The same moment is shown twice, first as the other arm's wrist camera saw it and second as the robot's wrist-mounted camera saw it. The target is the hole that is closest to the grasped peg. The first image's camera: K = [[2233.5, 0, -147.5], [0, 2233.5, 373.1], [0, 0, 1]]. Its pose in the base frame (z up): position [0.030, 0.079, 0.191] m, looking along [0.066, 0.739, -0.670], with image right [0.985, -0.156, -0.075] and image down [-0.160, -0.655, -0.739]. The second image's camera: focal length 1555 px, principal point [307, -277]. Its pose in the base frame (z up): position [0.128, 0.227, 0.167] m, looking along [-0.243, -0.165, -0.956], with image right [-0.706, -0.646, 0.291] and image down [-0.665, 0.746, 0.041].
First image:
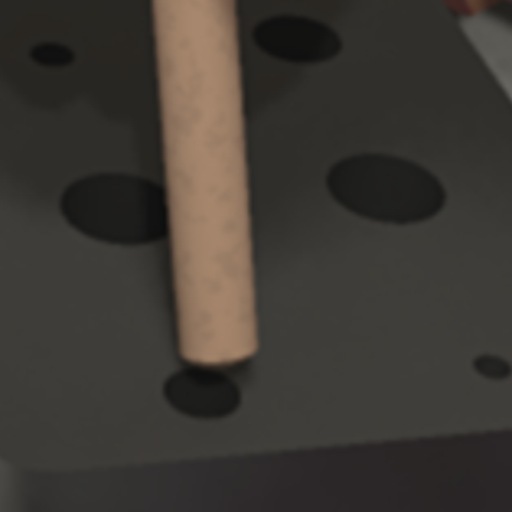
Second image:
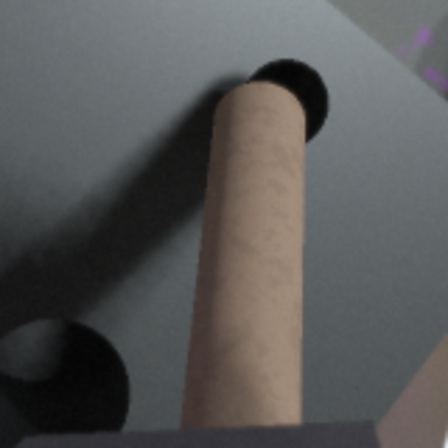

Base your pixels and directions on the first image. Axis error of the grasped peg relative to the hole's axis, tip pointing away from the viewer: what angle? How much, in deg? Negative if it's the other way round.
-20

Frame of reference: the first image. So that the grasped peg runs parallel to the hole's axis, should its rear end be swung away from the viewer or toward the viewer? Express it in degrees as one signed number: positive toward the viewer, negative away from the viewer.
20
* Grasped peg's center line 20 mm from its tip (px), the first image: [204, 153]

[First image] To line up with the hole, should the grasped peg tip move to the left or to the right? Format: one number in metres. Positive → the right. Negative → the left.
-0.001

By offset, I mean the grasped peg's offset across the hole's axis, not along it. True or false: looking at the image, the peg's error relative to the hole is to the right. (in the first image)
True
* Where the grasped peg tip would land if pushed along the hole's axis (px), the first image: [214, 379]
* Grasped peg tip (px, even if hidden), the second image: [259, 115]
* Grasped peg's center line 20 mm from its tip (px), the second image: [249, 281]
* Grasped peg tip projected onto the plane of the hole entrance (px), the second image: [254, 108]
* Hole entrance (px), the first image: [202, 393]
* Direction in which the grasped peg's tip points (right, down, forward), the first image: [0.12, 0.94, 0.31]
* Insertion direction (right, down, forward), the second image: [-0.20, 0.04, 0.98]
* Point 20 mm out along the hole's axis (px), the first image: [234, 226]
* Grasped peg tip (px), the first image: [219, 357]
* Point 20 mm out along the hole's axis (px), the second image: [338, 162]

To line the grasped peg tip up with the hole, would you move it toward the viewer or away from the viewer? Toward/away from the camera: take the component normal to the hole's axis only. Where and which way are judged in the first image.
Toward

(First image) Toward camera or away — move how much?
2 mm toward the camera.

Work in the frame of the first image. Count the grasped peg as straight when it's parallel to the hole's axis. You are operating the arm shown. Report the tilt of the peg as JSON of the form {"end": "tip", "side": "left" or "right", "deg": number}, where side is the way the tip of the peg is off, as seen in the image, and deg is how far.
{"end": "tip", "side": "right", "deg": 14}

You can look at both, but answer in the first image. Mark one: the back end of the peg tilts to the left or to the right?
left
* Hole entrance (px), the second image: [284, 104]

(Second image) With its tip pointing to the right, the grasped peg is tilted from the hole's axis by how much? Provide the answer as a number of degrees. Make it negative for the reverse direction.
11

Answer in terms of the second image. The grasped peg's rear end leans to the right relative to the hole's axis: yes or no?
No
